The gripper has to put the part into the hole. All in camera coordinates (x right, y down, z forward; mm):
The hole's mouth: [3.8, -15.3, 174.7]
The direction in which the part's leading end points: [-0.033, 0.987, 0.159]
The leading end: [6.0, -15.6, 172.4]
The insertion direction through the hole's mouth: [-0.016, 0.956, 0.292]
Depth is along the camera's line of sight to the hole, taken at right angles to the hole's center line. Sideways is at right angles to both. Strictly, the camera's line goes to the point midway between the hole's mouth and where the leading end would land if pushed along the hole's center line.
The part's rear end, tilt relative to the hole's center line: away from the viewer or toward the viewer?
Away
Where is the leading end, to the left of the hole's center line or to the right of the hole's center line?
Right
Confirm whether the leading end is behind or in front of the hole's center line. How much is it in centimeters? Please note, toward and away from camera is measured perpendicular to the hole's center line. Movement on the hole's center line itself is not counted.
0.20 cm in front
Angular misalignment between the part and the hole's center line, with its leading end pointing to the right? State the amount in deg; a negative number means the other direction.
-1
